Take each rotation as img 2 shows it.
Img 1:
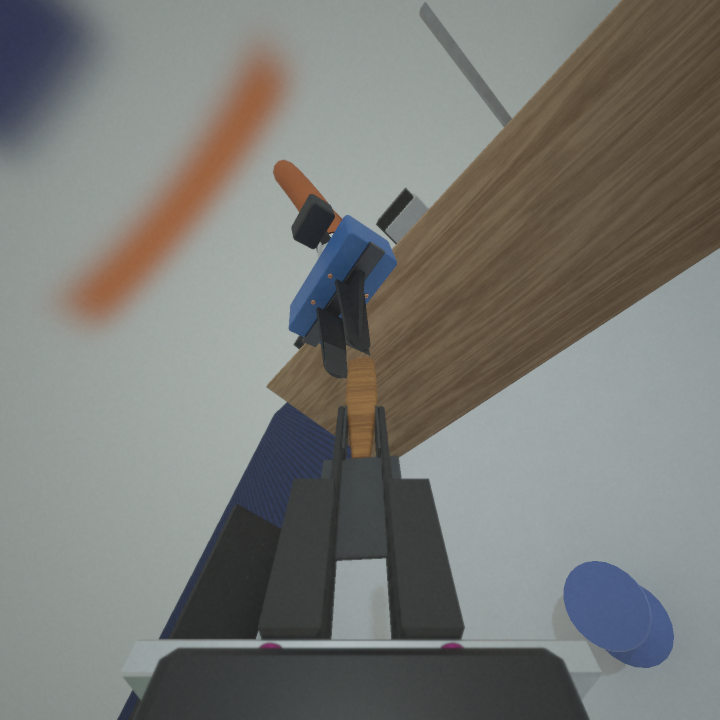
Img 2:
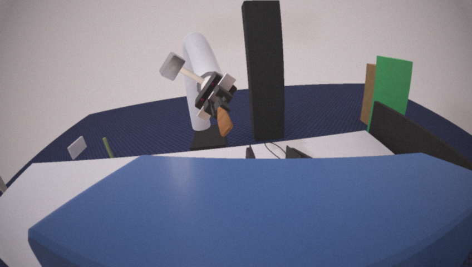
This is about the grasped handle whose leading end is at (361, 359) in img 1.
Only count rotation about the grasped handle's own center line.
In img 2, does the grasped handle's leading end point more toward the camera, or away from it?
Toward

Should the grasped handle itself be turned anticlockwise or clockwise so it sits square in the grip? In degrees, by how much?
Anticlockwise, 5°
